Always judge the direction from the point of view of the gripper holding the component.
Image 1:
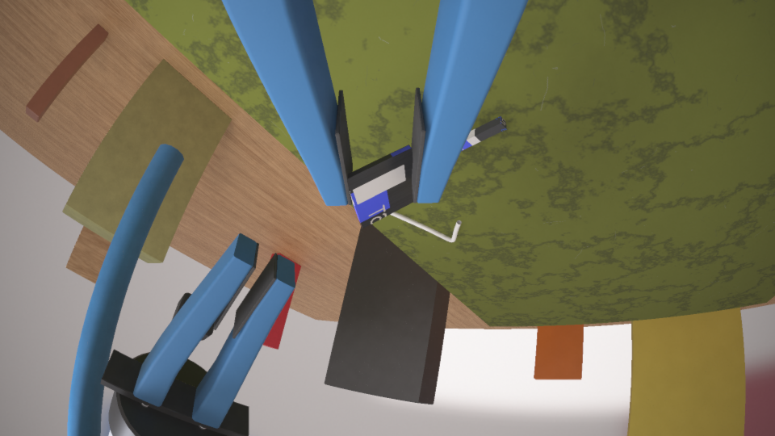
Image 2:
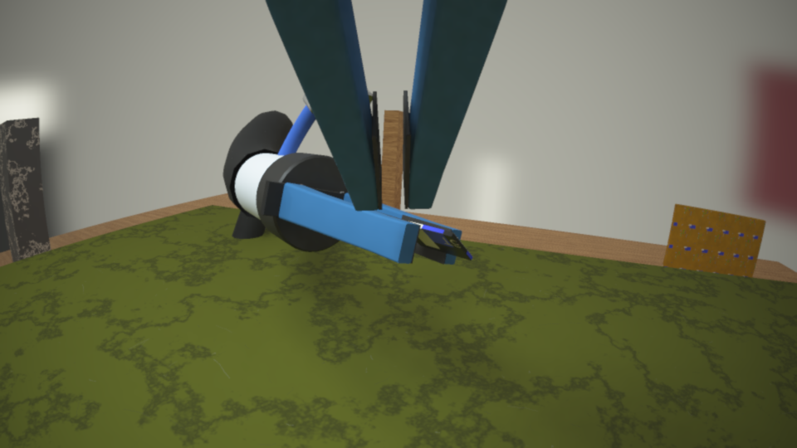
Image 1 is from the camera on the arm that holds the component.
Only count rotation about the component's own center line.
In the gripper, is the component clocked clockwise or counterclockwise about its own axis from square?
counterclockwise
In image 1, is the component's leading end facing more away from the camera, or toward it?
away
